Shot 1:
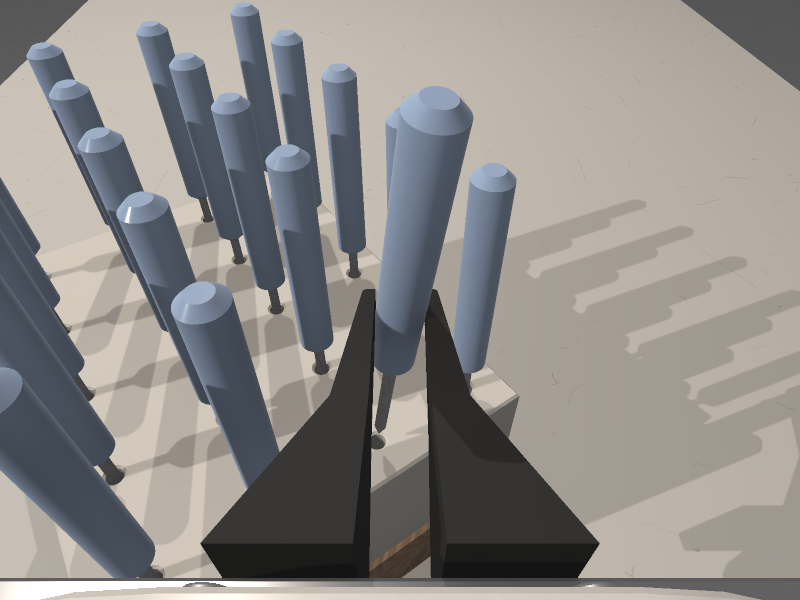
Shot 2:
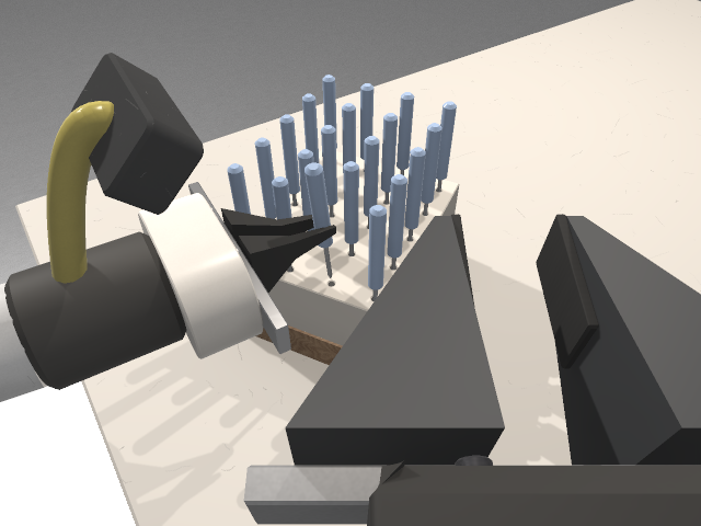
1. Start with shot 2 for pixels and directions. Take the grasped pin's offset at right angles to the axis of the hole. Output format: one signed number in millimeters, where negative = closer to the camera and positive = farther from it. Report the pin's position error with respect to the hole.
-0.9
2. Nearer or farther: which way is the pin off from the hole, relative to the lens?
Nearer
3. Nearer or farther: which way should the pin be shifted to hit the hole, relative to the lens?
Farther
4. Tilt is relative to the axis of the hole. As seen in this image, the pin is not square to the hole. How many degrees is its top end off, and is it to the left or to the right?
4 degrees, to the left
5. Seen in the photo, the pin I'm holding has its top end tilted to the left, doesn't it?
Yes
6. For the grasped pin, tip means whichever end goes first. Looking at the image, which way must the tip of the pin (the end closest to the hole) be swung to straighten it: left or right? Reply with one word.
left
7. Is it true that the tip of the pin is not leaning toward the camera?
Yes
